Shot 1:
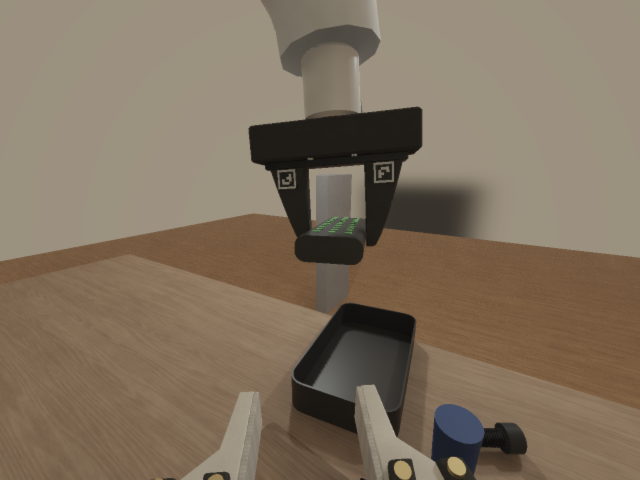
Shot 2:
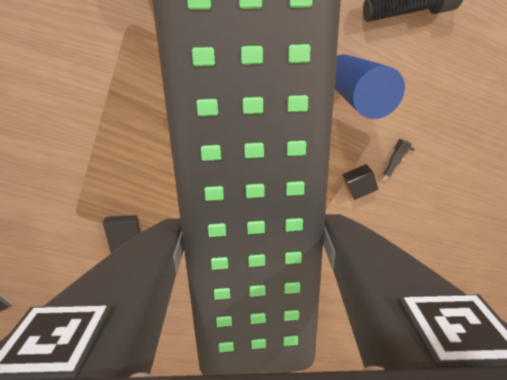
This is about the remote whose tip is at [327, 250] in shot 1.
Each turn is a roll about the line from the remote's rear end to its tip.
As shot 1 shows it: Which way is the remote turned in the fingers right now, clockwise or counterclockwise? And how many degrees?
4.6° clockwise
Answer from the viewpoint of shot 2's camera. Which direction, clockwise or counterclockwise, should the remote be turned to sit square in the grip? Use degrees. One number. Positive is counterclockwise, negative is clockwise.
-4.6
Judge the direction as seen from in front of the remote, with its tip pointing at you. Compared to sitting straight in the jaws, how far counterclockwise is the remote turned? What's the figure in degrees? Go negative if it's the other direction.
-4.6
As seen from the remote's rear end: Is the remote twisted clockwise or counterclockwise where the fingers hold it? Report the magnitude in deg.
4.6° counterclockwise
